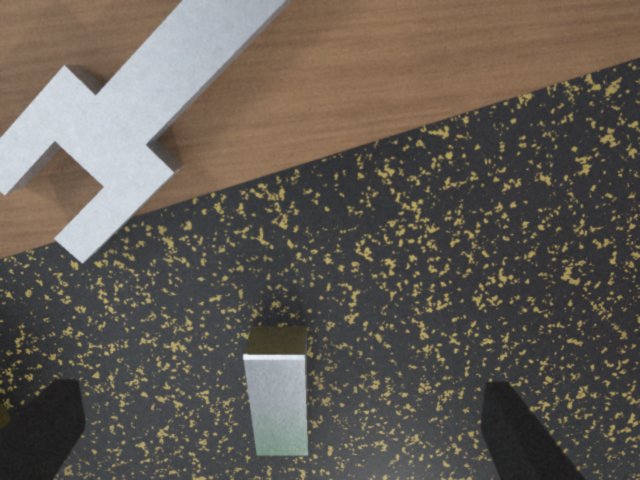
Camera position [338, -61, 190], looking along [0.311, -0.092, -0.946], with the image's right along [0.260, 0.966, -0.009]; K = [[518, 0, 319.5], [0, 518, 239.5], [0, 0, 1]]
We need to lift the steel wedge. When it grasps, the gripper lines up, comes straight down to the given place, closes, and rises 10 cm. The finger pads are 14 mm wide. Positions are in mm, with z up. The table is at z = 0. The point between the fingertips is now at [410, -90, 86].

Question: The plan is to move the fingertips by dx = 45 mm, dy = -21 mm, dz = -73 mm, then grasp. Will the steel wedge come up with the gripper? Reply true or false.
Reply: true

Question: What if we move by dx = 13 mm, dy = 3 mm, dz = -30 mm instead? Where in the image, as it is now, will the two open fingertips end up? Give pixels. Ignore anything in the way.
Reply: [152, 374] and [470, 375]

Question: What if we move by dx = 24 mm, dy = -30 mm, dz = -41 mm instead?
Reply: [83, 404] and [370, 406]
